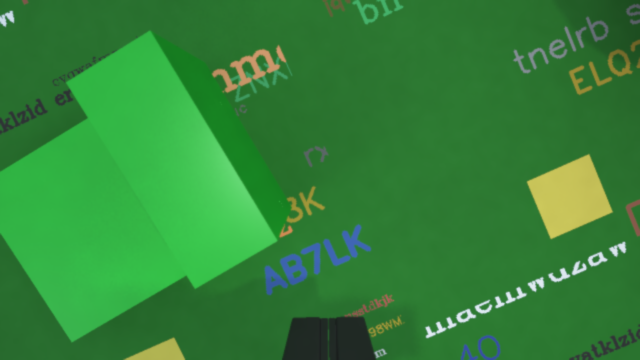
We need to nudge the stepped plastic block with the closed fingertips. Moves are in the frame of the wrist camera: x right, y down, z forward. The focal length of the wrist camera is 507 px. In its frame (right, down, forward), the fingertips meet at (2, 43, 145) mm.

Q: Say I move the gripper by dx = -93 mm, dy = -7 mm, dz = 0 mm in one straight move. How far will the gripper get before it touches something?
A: All the way

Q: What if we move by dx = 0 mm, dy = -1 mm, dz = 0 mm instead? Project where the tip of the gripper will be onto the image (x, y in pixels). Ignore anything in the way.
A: (328, 326)

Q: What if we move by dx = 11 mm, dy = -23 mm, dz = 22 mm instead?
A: (359, 240)

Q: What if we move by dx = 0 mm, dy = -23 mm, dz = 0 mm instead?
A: (328, 251)
